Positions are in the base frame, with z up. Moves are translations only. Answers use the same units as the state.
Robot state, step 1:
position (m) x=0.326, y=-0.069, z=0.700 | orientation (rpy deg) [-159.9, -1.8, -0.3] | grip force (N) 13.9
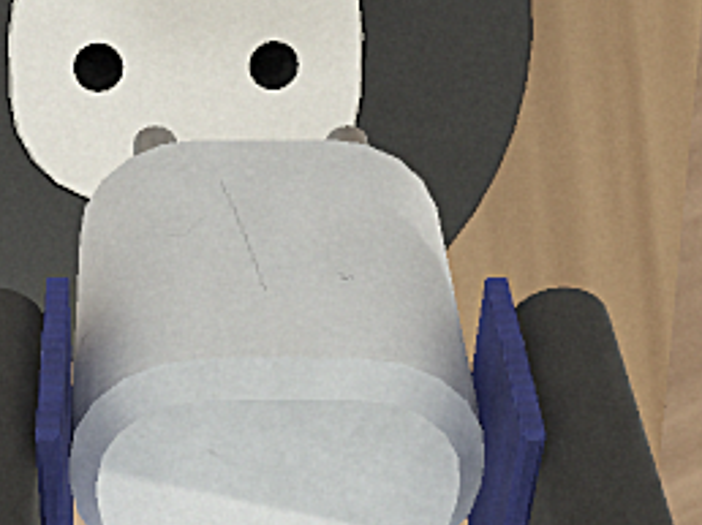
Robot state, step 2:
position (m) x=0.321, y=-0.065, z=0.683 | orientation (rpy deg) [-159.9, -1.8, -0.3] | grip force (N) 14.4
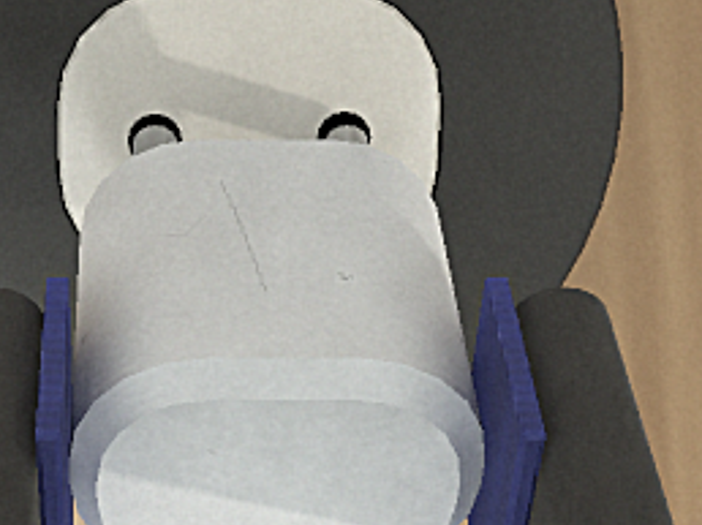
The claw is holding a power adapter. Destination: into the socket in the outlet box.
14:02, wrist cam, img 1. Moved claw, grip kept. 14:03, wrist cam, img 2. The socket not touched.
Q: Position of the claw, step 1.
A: x=0.326, y=-0.069, z=0.700
